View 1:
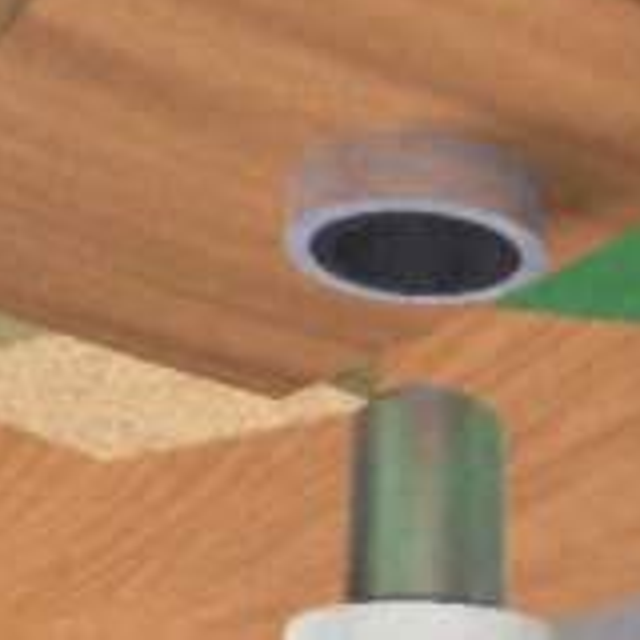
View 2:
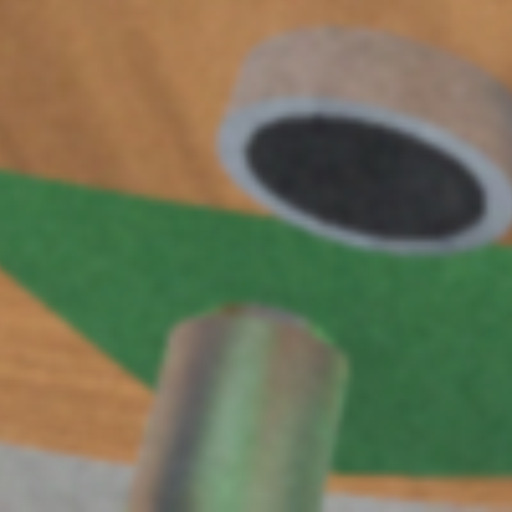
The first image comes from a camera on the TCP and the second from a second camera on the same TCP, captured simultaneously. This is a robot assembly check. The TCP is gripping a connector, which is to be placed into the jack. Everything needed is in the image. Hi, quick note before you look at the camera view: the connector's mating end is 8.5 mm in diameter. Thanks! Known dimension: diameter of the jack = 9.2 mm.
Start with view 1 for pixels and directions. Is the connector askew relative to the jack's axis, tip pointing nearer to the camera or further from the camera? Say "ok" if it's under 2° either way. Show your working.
If it were straight, the connector would be seen about 72° from end-on
It's seen about 66° from end-on
Its back end leans 72 - 66 = 6° nearer to the camera, so its tip points further from the camera
So: further
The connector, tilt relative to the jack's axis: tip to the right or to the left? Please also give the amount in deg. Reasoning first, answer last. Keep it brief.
Tip at [426, 405]
10 mm back along its center line: [423, 568]
If it were straight, that would be at [418, 573]
The difference has a component of 4.7 px to the right
At about 19.11 px/mm, that's 4.7 / 19.11 = 0.2 mm
Its back end leans asin(0.2 / 10) = 1° that way, so its tip points to the left
So: left, 1°
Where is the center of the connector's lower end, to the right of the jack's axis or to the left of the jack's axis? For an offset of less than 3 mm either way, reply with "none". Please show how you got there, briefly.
Tip at [426, 405], jack at [415, 255]
Gap along the axis ≈ 7.3 mm
Pushed straight in, it lands at [432, 290]
Its miss has a component of 19.0 px to the right
Scale that way ≈ 17.68 px/mm
Offset = 19.0 / 17.68 = 1.1 mm
So: none
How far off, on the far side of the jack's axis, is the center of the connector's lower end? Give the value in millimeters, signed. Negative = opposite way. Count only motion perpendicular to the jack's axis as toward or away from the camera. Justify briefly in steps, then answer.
View 1: tip at [426, 405], jack at [415, 255]
View 2: tip at [264, 333], jack at [364, 180]
Let g be the gap along the axis, d the offset away from view 1's camera, and s the offset to the right in view 1
s ≈ 1.1 mm
In view 1 it looks 8.7 mm out along the axis: 0.91 g + 0.41 d = 8.7
In view 2 it looks -2.4 mm across the axis (right is positive): -0.64 d + 0.77 s = -2.4
Solving: g = 7.3 mm, d = 5.1 mm
So: 5.1
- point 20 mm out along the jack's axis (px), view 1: [396, 602]
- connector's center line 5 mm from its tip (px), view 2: [243, 424]
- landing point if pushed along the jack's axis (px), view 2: [306, 207]
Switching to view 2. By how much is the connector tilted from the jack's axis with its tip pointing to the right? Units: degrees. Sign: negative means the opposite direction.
-5
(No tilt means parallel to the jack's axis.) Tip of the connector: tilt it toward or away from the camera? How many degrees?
Toward, 4°
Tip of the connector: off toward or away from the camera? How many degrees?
Away, 4°
